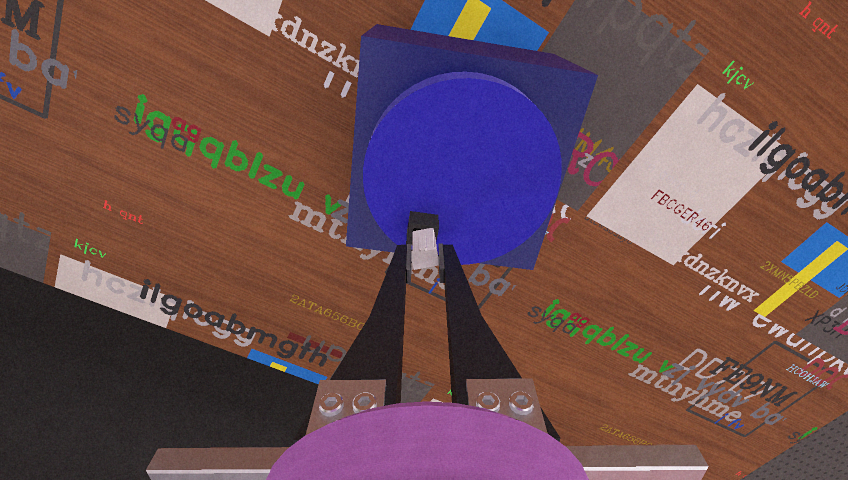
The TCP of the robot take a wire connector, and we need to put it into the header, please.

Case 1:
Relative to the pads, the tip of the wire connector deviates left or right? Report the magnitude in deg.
0.7° left

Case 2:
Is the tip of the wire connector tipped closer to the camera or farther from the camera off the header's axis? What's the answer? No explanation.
Farther

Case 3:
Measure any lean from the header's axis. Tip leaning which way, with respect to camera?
Away from the camera.

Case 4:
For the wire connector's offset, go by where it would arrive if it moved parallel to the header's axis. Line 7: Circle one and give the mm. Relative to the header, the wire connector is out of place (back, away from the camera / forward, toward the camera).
Forward, toward the camera, 5.2 mm

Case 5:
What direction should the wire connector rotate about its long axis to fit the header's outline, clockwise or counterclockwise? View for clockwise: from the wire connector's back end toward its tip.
Clockwise

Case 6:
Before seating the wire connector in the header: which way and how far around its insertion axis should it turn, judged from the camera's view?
clockwise 19.9°

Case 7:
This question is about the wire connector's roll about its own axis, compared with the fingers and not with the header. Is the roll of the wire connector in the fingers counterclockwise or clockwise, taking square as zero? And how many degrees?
10.8° counterclockwise

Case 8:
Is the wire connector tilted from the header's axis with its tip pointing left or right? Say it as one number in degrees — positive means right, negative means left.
-0.5
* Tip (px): [424, 236]
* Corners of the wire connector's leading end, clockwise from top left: [412, 231], [433, 227], [436, 241], [415, 245]
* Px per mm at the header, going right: 2.1
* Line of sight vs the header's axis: 29.4°
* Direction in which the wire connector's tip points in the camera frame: [-0.01, -0.45, 0.89]
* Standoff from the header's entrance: 9.3 mm
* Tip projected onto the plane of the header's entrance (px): [424, 226]
